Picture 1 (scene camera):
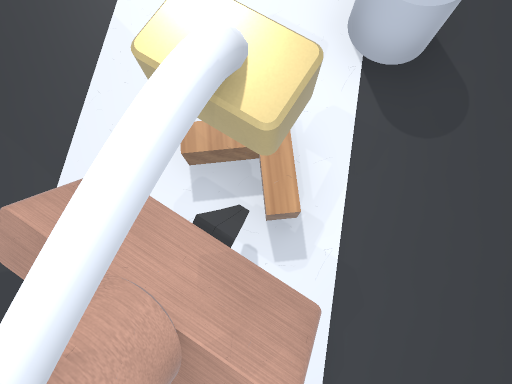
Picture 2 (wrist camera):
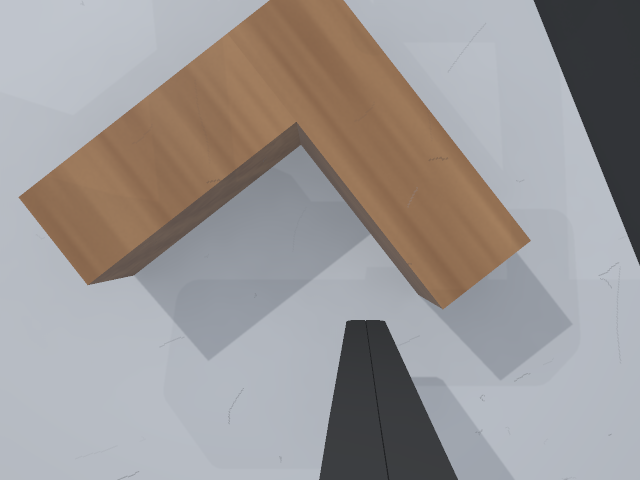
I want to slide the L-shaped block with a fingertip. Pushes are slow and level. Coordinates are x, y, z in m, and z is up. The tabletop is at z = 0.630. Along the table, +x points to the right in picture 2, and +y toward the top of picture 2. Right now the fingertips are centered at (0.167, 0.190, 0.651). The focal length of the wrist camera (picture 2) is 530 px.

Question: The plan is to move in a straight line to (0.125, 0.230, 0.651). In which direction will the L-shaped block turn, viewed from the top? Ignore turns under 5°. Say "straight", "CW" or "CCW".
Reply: CW
